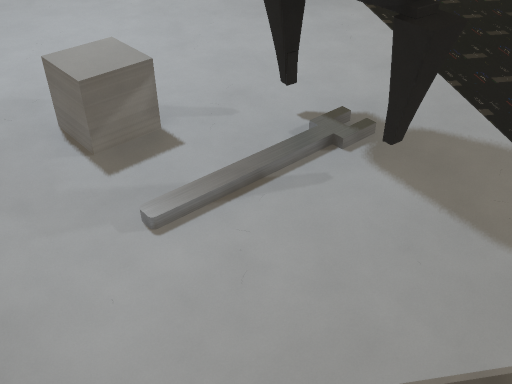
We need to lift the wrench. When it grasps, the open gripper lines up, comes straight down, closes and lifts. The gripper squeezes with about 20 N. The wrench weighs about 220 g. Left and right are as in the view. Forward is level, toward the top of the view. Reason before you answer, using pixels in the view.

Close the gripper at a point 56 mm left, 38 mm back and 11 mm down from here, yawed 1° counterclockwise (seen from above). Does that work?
Open fingertips: (214, 122) and (303, 188)
Their height above the table: 12 mm
Way in: clear.
Between the pads: nothing. They close 3 mm short of it.
Answer: No.
